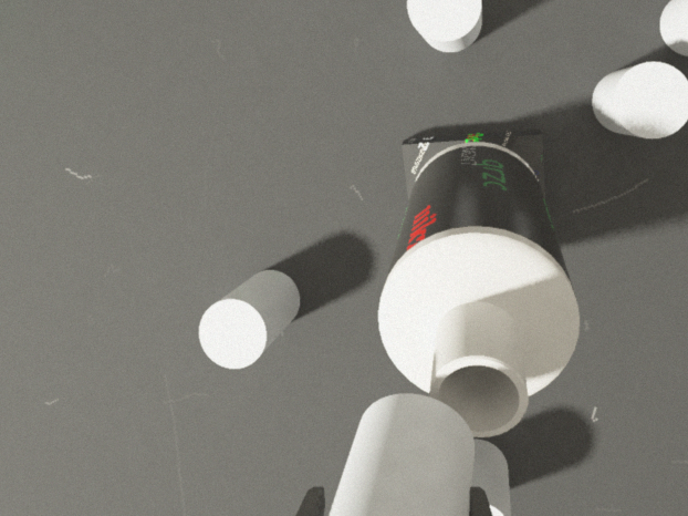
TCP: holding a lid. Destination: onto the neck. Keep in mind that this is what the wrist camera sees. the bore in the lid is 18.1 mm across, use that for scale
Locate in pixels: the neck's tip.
(478, 399)
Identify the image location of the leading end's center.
(416, 438)
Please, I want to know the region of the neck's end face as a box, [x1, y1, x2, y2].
[429, 357, 528, 438]
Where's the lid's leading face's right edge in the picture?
(474, 448)
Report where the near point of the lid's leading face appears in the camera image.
(418, 393)
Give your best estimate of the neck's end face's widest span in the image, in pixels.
99 px
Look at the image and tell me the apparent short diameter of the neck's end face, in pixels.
81 px
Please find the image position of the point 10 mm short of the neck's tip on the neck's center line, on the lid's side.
(478, 447)
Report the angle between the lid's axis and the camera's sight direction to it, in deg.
50°
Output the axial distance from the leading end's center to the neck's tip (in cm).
0.2 cm
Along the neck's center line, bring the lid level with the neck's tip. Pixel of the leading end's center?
(417, 428)
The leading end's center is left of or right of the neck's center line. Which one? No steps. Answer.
Left
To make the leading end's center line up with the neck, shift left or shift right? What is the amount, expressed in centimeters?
Right, 1.1 cm
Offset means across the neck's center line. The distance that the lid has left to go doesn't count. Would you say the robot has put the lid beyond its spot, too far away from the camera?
Yes
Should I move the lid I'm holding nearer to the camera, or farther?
I should move it nearer.
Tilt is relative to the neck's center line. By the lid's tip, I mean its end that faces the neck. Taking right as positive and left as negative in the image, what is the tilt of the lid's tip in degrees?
4°
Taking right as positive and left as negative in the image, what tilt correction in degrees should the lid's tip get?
-4°
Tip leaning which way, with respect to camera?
Toward the camera.
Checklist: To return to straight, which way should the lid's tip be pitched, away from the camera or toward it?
The tip should be pitched 3° away from the camera.
